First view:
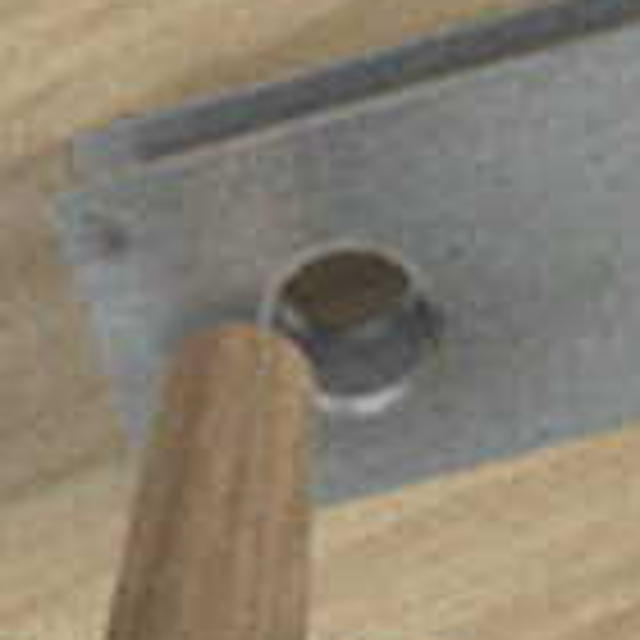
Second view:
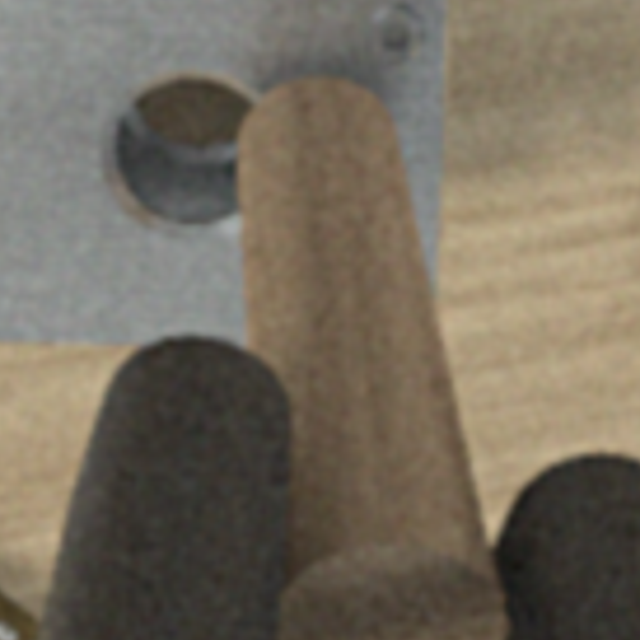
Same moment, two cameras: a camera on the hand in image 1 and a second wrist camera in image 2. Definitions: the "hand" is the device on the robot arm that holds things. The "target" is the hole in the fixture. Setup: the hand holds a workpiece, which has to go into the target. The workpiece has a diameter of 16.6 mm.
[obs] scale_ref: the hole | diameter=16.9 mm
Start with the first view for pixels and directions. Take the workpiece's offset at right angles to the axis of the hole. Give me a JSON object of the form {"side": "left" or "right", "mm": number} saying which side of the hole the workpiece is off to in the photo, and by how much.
{"side": "left", "mm": 12.0}
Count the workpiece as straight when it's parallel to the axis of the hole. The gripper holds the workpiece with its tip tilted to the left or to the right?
The tip is tilted to the right.
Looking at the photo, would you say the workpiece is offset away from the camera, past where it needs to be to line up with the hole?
Yes
